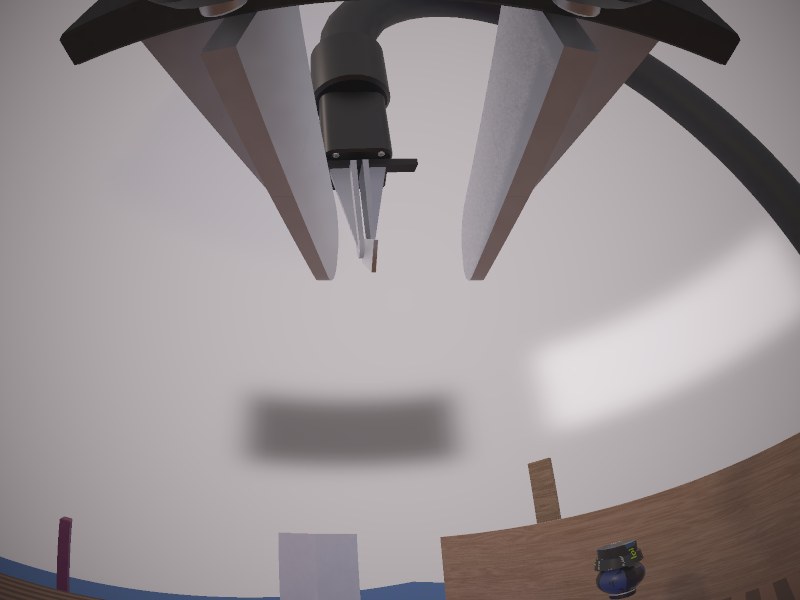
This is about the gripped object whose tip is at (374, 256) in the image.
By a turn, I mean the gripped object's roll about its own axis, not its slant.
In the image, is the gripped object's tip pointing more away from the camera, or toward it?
toward
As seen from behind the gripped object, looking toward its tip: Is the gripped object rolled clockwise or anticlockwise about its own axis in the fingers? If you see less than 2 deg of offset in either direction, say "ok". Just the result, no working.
anticlockwise
